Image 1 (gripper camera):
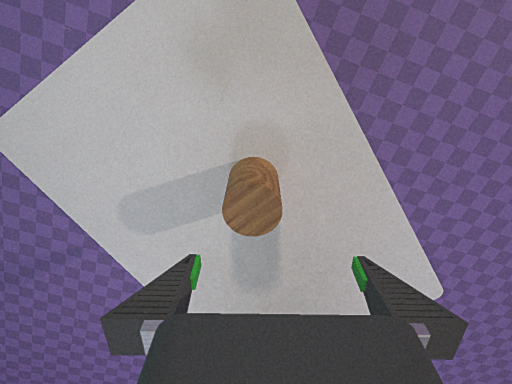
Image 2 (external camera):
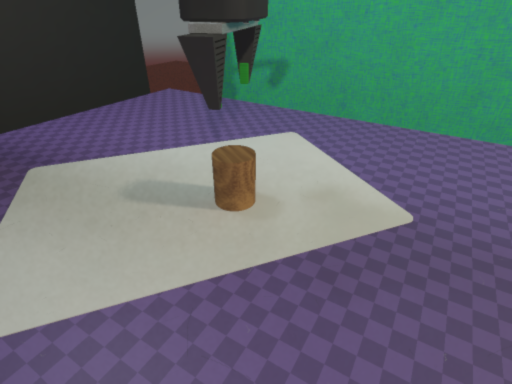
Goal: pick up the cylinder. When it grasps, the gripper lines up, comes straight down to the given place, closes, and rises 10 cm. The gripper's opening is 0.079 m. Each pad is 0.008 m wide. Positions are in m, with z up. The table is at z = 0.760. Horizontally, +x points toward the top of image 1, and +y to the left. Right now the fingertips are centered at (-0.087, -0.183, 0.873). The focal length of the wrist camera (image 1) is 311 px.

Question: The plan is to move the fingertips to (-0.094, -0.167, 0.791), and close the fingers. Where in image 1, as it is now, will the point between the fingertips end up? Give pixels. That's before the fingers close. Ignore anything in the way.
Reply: (250, 199)

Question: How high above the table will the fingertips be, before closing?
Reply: 0.031 m

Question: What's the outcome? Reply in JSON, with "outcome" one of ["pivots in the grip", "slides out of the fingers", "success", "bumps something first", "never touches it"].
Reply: {"outcome": "success"}
